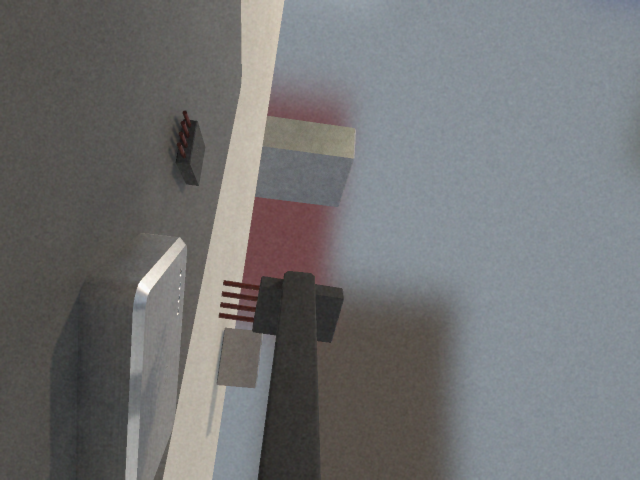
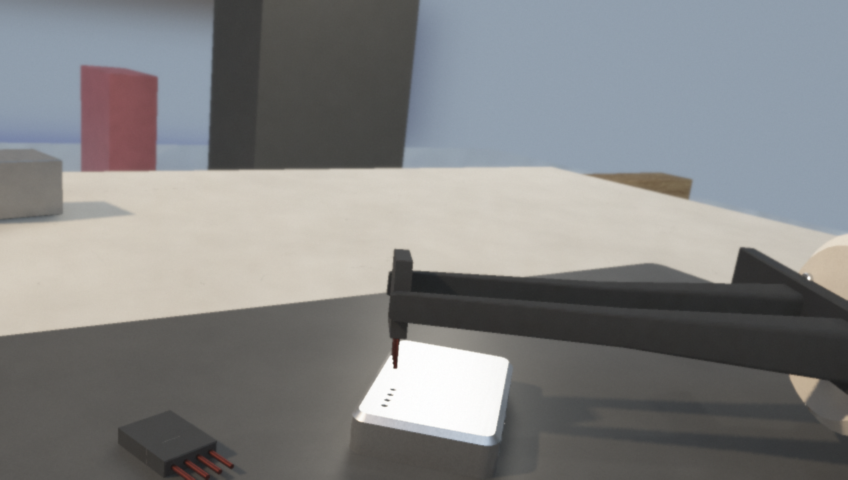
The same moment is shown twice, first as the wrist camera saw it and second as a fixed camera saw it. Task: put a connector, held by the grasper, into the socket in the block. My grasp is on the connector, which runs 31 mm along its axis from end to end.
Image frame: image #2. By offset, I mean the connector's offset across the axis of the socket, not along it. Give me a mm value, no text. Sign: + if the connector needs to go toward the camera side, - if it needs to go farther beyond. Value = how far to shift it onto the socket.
0.6

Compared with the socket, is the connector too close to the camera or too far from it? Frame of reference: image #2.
Too far

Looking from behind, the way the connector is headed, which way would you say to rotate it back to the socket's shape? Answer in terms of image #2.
Clockwise.

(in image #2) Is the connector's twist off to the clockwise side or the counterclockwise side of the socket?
counterclockwise

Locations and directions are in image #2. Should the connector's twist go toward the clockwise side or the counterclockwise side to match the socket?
clockwise

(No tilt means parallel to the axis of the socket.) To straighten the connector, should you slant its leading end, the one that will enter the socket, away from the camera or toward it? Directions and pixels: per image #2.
away

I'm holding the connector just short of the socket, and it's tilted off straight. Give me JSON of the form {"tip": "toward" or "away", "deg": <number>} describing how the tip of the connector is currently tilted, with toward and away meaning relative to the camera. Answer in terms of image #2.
{"tip": "toward", "deg": 3.6}

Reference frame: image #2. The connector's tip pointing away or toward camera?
toward
